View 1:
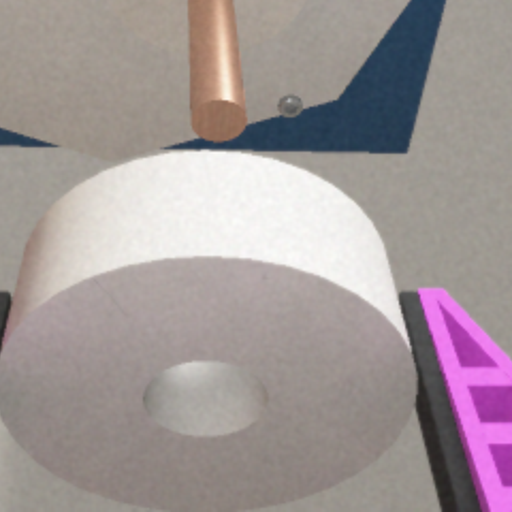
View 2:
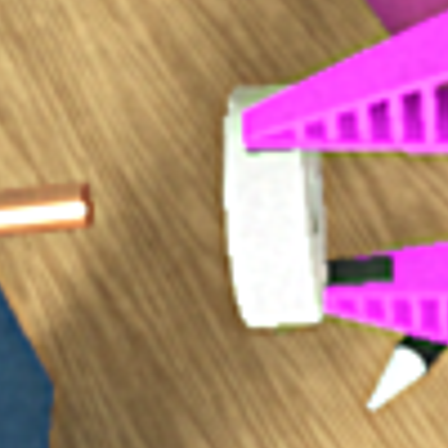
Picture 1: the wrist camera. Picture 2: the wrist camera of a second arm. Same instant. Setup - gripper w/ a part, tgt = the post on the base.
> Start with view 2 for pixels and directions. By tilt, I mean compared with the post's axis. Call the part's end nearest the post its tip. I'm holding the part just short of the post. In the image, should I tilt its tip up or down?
Down
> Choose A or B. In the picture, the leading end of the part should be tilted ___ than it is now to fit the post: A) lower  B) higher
A
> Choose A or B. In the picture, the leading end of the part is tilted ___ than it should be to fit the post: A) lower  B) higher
B
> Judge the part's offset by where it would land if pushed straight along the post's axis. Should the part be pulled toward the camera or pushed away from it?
pulled
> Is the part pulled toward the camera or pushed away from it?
pushed
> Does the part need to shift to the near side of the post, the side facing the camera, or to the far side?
near
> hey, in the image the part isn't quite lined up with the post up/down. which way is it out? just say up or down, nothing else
down
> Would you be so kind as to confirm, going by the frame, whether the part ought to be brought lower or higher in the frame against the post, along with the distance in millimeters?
Higher, 3.8 mm
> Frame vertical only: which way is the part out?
Toward the bottom
